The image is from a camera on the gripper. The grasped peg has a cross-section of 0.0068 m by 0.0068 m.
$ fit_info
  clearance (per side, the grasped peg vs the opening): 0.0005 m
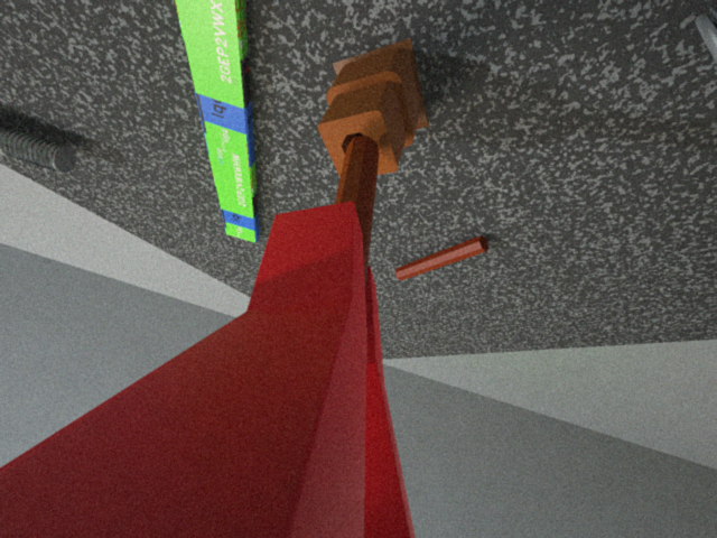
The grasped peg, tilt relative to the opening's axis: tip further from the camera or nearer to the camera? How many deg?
further, 7 degrees
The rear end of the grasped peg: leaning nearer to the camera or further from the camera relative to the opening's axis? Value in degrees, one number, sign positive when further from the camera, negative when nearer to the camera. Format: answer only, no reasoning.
-7
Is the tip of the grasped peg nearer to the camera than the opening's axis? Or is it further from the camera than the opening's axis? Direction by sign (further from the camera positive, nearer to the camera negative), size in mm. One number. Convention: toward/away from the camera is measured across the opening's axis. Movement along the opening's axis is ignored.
-2.9
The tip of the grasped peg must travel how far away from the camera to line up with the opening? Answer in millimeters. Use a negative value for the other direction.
2.9
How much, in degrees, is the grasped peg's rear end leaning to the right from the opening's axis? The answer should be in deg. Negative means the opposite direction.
6
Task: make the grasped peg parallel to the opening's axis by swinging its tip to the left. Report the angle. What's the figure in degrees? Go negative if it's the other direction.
-6
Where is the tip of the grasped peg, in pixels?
(363, 150)
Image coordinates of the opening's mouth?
(358, 148)
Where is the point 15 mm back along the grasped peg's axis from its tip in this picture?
(356, 191)
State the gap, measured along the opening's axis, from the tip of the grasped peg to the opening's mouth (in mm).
3.9 mm
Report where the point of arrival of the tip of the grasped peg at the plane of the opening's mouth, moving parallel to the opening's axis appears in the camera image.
(367, 141)
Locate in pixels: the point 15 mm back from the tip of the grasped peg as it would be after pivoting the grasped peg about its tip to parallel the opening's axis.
(345, 195)
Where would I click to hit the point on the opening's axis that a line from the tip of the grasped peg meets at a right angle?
(354, 158)
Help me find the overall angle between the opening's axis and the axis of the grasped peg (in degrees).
9 degrees
